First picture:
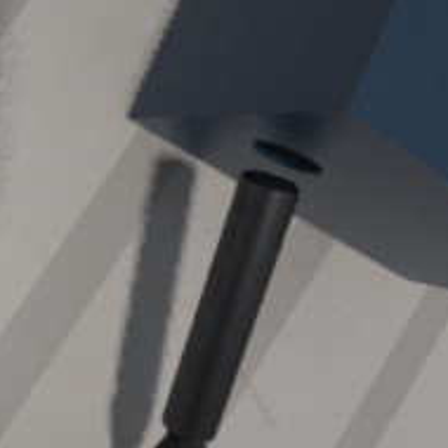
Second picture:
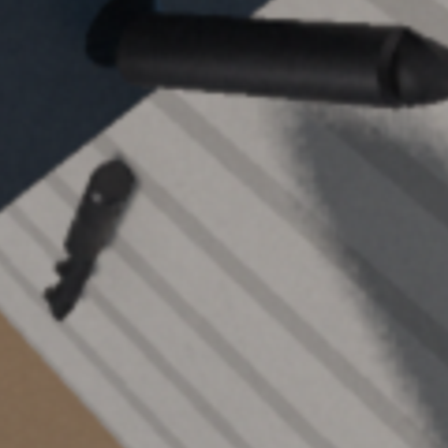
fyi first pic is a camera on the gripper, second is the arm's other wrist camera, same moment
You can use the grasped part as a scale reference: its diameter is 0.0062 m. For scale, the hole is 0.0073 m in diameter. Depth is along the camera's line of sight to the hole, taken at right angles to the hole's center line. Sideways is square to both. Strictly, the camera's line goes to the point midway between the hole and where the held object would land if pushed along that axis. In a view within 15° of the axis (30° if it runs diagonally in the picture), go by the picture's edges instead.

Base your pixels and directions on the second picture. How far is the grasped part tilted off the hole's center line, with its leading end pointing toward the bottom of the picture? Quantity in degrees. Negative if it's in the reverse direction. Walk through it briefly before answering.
Leading end at (140, 48)
30 mm back along its center line: (418, 68)
If it were straight, that would be at (381, 218)
The difference has a component of 142.9 px toward the top of the picture
At about 14.28 px/mm, that's 142.9 / 14.28 = 10.0 mm
Its rear end leans asin(10.0 / 30) = 19° that way, so its leading end points toward the bottom of the picture
Answer: 19
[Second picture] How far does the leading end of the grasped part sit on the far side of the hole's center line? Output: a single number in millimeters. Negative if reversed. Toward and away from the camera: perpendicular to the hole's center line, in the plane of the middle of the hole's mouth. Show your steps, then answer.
The second picture: leading end at (140, 48), hole at (124, 27)
The first picture: leading end at (272, 177), hole at (286, 158)
Let g be the gap along the axis, d the offset away from the second picture's camera, and s the offset downward in the second picture
s ≈ 0.6 mm
In the second picture it looks 2.2 mm out along the axis: 0.74 g + 0.68 d = 2.2
In the first picture it looks -0.5 mm across the axis (right is positive): -0.99 d + 0.13 s = -0.5
Solving: g = 2.4 mm, d = 0.6 mm
Answer: 0.6
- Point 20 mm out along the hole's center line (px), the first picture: (205, 342)
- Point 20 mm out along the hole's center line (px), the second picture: (273, 131)
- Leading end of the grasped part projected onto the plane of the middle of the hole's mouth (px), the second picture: (123, 36)
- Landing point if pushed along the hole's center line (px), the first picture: (282, 154)
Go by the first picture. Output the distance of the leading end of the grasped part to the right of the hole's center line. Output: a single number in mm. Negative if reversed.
-0.5
